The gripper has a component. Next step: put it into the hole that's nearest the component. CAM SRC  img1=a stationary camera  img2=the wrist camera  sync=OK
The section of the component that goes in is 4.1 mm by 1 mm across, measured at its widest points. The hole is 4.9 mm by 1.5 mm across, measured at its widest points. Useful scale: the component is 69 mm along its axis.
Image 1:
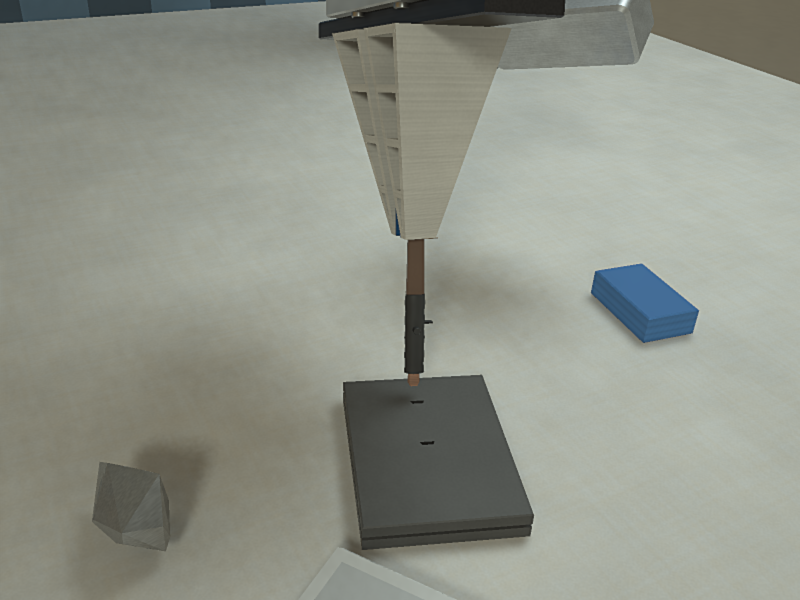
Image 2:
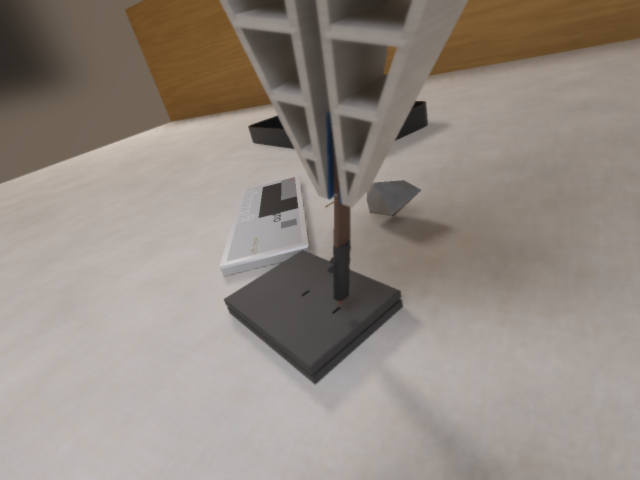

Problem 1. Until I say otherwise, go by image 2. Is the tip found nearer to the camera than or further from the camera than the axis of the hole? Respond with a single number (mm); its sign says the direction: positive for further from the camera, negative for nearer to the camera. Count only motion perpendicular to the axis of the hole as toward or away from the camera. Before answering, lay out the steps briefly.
Image 2: tip at (341, 303), hole at (336, 310)
Image 1: tip at (413, 385), hole at (417, 402)
Let g be the gap along the axis, d the offset away from image 2's camera, and s the offset to the right in image 2
s ≈ 2.6 mm
In image 2 it looks 2.2 mm out along the axis: 0.78 g + 0.63 d - 0.01 s = 2.2
In image 1 it looks 5.4 mm out along the axis: 0.77 g - 0.58 d + 0.24 s = 5.4
Solving: g = 4.6 mm, d = -2.1 mm
Answer: -2.1
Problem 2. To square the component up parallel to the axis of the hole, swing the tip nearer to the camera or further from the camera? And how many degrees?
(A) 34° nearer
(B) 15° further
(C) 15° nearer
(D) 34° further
C
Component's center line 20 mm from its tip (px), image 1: (414, 329)
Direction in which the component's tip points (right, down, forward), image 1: [-0.01, 0.97, 0.26]
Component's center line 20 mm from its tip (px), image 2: (341, 267)
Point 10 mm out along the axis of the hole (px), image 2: (331, 290)
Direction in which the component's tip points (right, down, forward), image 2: [0.03, 0.75, 0.67]
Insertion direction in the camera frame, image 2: [0.23, 0.86, 0.46]
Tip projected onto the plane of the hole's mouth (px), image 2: (343, 311)
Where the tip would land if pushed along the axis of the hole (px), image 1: (413, 396)
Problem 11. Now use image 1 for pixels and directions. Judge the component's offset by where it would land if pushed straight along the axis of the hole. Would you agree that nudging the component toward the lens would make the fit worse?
No
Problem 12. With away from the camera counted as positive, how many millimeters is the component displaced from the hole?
2.9 mm
